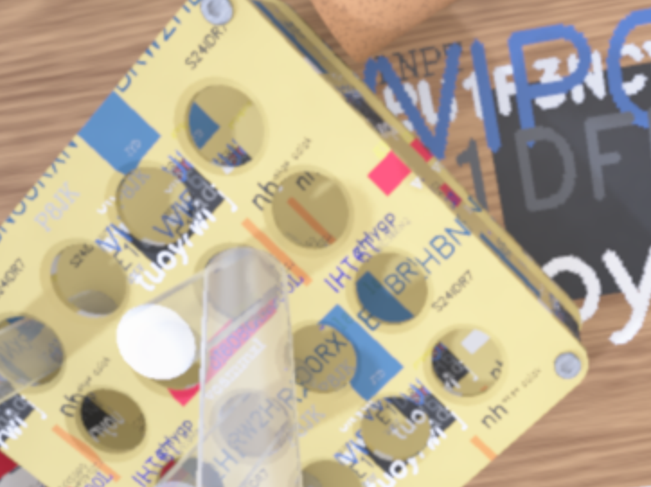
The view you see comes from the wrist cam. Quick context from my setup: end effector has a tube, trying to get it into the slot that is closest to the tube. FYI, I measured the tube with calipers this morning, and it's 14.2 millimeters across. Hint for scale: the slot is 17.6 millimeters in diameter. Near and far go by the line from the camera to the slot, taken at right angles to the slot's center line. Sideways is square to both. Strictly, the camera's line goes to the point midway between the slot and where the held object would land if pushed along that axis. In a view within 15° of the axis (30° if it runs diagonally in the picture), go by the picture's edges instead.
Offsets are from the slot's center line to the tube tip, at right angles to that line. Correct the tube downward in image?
No
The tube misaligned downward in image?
Yes
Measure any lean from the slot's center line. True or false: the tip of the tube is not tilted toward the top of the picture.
False
